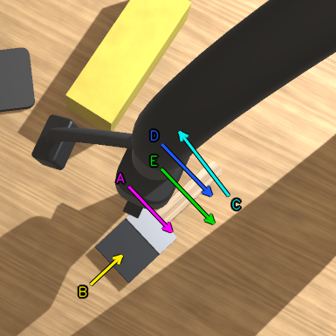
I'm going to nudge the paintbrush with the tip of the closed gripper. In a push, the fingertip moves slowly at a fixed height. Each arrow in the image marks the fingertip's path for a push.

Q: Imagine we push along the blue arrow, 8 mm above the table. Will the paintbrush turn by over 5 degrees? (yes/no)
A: yes
